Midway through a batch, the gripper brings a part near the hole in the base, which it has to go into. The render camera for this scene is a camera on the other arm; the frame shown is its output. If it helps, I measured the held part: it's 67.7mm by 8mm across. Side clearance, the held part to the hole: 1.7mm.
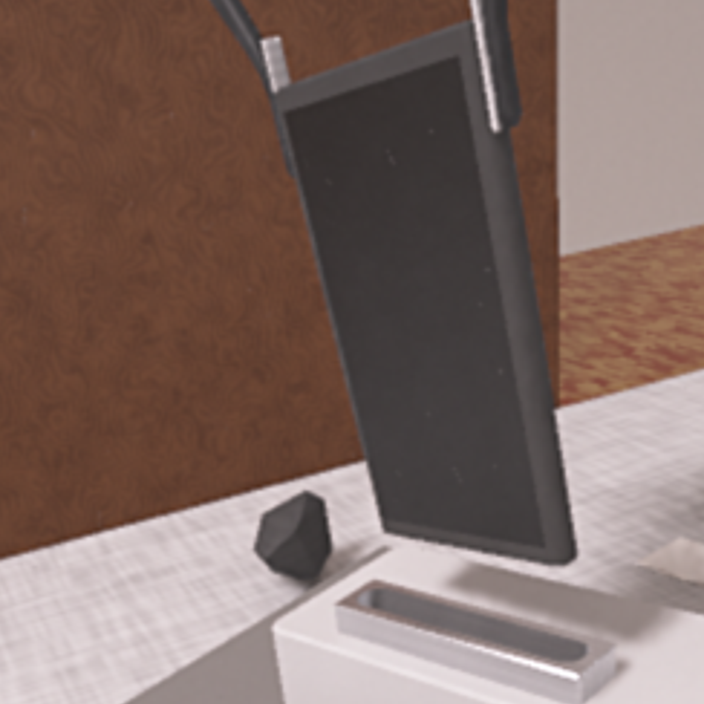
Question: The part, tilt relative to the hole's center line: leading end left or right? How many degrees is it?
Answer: 8 deg right
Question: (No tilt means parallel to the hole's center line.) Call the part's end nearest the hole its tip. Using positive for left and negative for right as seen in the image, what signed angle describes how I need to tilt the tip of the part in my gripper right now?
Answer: 8°
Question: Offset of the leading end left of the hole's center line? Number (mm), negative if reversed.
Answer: -2.9
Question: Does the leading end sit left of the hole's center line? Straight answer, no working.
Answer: No
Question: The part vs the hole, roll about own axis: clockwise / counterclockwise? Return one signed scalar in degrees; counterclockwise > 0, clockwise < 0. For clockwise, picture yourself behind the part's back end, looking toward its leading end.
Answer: -11
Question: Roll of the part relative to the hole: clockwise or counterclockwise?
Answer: Clockwise
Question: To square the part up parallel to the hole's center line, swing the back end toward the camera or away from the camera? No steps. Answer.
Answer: Toward
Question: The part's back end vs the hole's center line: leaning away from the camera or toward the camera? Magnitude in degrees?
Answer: 3 deg away
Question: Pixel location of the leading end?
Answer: [472, 544]
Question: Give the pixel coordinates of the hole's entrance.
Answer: [465, 622]
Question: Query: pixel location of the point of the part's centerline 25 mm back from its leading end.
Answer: [453, 451]
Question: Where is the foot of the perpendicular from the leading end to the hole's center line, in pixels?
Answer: [461, 551]
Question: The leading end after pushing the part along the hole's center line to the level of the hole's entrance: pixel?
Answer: [476, 614]
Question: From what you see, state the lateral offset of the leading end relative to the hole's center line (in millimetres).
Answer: 4.9
